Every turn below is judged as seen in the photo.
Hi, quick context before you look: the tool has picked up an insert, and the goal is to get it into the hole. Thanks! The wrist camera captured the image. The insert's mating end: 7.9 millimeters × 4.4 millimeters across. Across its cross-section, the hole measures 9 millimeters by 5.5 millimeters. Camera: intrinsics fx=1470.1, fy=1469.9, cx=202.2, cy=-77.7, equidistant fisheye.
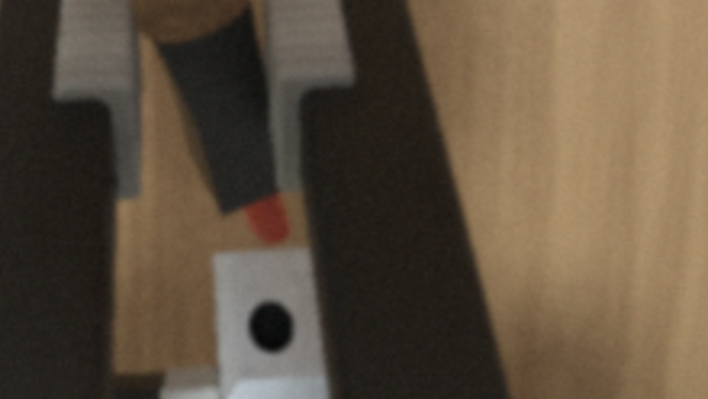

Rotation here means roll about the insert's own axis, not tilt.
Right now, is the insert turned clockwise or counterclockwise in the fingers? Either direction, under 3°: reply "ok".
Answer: counterclockwise
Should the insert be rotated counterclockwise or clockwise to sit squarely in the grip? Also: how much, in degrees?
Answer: 15° clockwise
